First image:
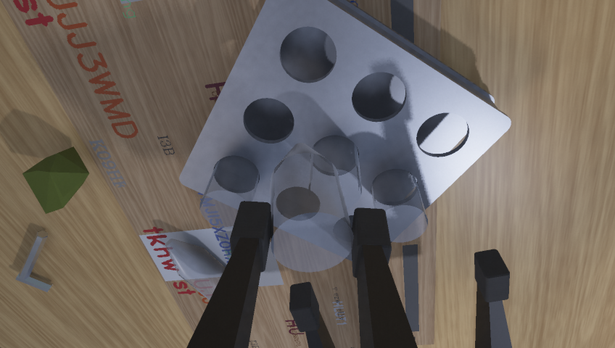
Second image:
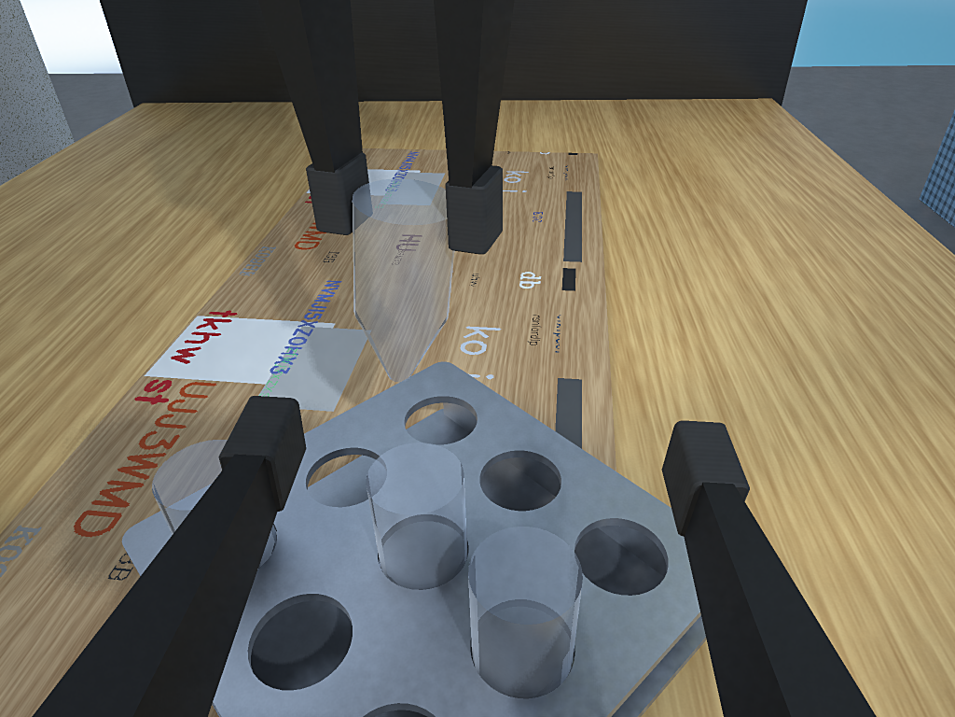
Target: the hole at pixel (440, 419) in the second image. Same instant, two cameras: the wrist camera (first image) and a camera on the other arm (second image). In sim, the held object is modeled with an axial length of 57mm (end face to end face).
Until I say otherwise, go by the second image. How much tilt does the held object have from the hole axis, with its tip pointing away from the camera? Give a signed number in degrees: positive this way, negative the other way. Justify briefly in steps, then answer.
Tip at x=399, y=375
50 mm back along its center line: x=405, y=225
If it were straight, that would be at x=381, y=222
The difference has a component of 4.0 px towards the camera
At about 1.62 px/mm, that's 4.0 / 1.62 = 2.5 mm
Its back end leans asin(2.5 / 50) = 3° that way, so its tip points away from the camera
Final answer: 3

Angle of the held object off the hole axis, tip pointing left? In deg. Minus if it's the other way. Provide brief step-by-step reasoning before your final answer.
Tip at x=399, y=375
50 mm back along its center line: x=405, y=225
If it were straight, that would be at x=381, y=222
The difference has a component of 23.2 px right
At about 3.9 px/mm, that's 23.2 / 3.9 = 5.9 mm
Its back end leans asin(5.9 / 50) = 7° that way, so its tip points left
Final answer: 7

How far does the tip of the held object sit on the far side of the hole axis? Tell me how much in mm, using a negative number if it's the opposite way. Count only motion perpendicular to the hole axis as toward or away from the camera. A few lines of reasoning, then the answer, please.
The second image: tip at x=399, y=375, hole at x=440, y=419
The first image: tip at x=300, y=149, hole at x=308, y=55
Let g be the gap along the axis, d the offset away from the second image's camera, and s the offset to the right in the second image
s ≈ -12.5 mm
In the second image it looks 14.4 mm out along the axis: 0.75 g + 0.66 d + 0.02 s = 14.4
In the first image it looks 38.9 mm out along the axis: 0.33 g - 0.8 d - 0.5 s = 38.9
Solving: g = 40.7 mm, d = -24.0 mm
Final answer: -24.0
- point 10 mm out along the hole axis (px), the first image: x=307, y=63
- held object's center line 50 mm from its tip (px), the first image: x=310, y=228
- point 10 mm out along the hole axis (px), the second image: x=439, y=398
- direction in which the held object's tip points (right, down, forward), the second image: [-0.10, 0.78, 0.61]
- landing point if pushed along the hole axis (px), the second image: x=410, y=469
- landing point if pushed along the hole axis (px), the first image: x=305, y=107

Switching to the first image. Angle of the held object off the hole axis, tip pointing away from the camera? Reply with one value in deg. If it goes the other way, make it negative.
1
